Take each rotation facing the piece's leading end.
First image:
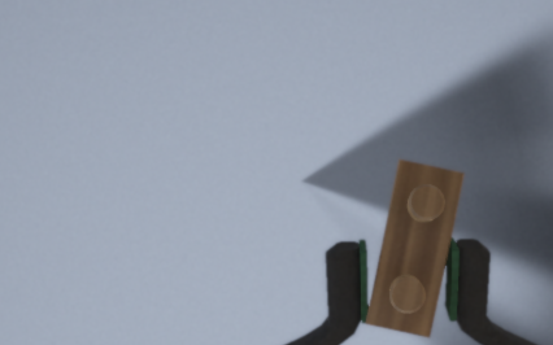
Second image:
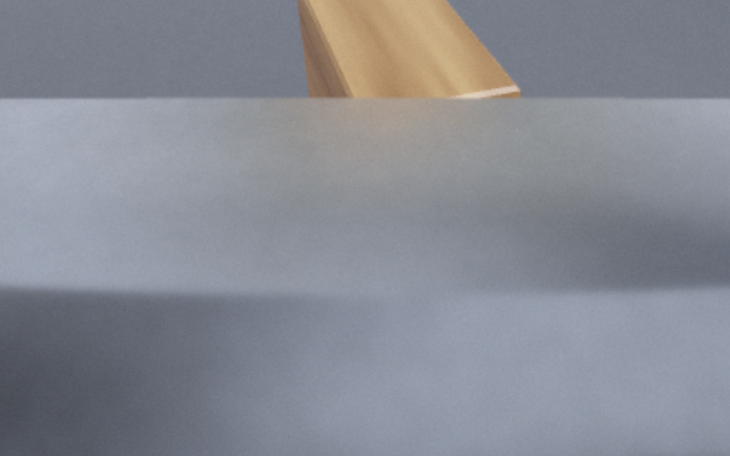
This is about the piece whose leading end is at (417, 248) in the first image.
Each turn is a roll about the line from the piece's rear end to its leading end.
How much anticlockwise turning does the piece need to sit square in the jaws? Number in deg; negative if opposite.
13.4

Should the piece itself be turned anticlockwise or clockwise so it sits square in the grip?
Anticlockwise

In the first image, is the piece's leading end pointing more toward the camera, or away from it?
Toward
